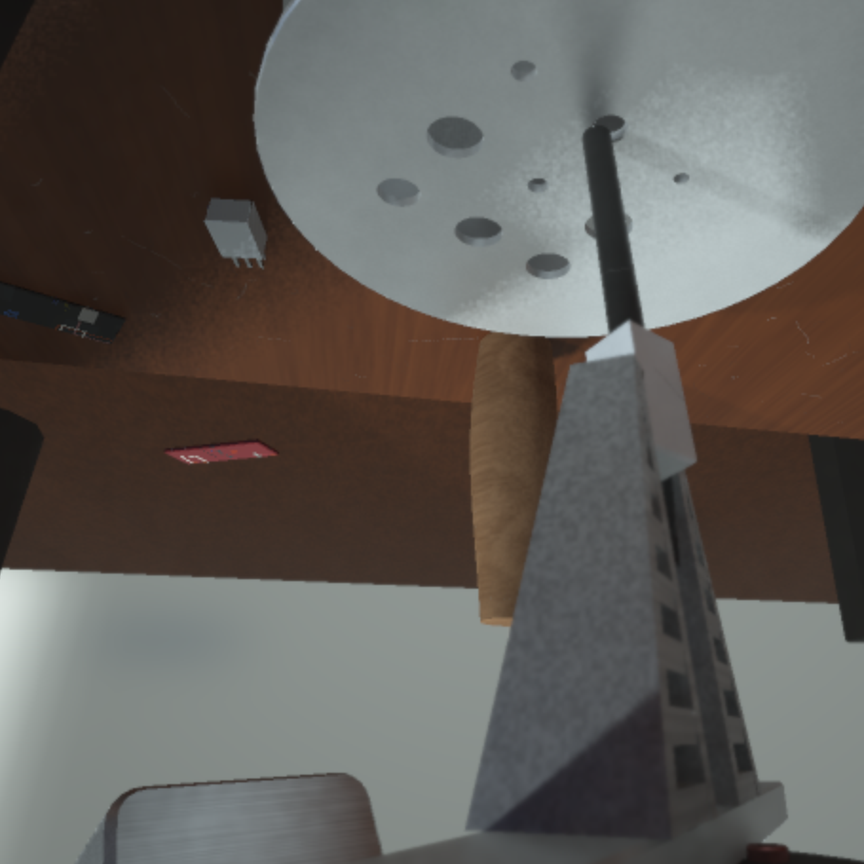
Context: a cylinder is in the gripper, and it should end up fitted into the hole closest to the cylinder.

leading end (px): [596, 136]
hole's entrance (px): [609, 129]
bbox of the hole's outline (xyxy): [592, 116, 626, 141]
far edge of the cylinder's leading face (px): [597, 148]
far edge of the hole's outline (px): [610, 141]
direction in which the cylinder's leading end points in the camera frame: [-0.05, -0.80, 0.59]
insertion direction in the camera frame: [0.00, -0.88, 0.47]
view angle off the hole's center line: 45 degrees
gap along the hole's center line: 2 mm
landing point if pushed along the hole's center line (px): [596, 128]

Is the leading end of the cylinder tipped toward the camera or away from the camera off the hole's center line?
away

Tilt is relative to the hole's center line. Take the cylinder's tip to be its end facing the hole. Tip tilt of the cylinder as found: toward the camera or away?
As found, the tip is tilted 8° away from the camera.

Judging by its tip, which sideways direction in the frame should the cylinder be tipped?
Right

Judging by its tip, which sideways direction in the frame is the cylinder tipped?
Left

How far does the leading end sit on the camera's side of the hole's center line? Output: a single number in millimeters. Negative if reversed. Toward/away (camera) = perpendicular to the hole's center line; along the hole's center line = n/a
+1
